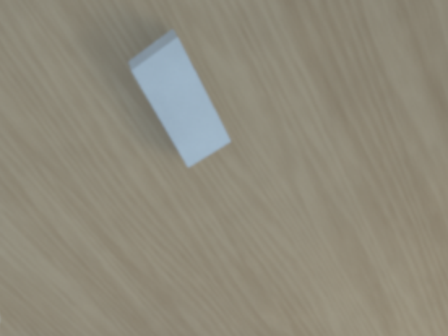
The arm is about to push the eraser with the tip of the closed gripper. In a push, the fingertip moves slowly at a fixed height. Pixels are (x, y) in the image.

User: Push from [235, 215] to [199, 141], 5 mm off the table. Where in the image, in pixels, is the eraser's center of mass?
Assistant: [181, 102]

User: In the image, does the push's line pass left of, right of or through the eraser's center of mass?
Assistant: Through it

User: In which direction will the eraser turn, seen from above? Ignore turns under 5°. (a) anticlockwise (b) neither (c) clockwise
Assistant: b
